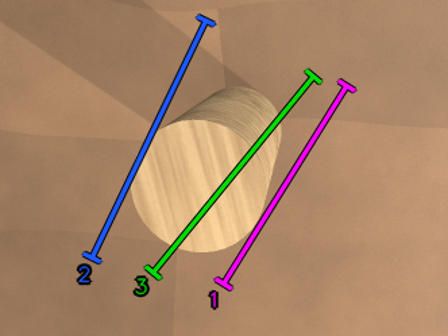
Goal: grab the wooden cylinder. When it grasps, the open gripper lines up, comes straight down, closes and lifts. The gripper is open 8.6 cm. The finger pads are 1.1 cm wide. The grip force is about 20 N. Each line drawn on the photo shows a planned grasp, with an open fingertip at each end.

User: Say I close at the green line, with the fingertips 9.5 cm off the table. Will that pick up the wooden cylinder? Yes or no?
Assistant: Yes
